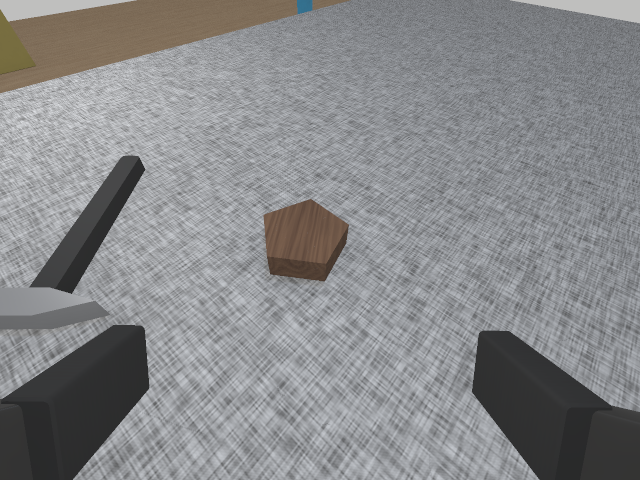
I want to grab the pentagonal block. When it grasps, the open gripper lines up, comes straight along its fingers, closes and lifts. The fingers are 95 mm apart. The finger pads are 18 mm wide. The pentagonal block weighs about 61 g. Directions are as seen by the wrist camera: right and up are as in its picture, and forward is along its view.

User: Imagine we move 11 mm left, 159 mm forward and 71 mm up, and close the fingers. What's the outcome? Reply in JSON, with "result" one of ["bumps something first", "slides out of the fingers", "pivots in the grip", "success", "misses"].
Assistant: {"result": "misses"}
